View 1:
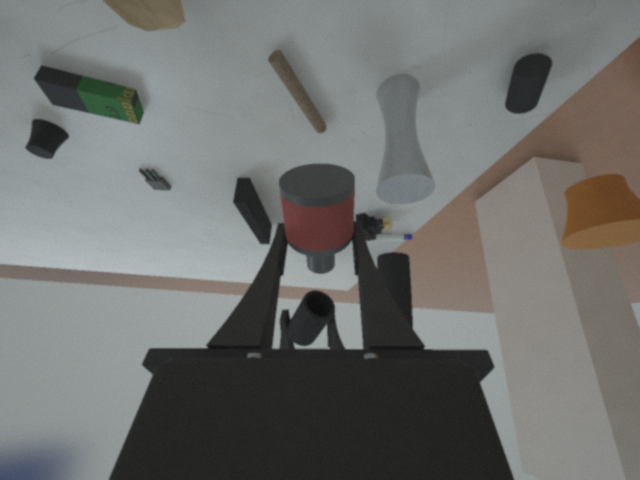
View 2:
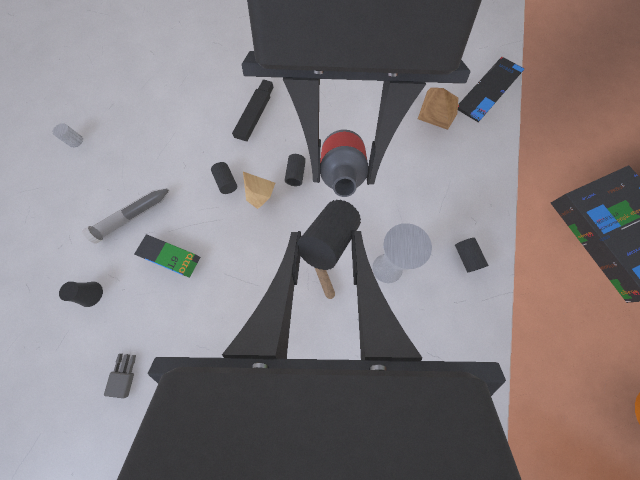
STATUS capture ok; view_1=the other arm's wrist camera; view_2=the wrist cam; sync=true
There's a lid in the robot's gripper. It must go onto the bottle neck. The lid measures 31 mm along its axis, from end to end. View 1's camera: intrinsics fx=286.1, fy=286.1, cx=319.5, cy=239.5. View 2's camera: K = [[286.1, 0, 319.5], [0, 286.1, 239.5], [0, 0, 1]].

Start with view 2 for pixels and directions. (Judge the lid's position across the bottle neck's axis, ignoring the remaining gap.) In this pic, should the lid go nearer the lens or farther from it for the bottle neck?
Farther
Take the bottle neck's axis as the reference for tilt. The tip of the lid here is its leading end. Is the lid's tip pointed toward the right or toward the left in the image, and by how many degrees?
Toward the right, 24°
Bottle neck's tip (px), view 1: [321, 264]
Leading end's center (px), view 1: [319, 304]
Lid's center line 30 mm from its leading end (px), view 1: [302, 330]
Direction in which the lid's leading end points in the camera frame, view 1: [0.38, -0.71, -0.60]
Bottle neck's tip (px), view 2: [344, 187]
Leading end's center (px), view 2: [342, 216]
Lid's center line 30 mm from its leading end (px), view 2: [317, 252]
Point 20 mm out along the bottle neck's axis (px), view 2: [345, 206]
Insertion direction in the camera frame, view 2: [0.04, -0.68, 0.73]
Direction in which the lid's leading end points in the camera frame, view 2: [0.45, -0.62, 0.65]
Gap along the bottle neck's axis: 30.6 mm
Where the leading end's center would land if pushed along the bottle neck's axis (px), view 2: [341, 185]
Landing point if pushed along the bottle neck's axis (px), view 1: [317, 266]
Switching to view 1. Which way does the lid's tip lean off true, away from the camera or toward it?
Toward
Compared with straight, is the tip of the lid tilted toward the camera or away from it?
The tip is tilted 3° toward the camera.
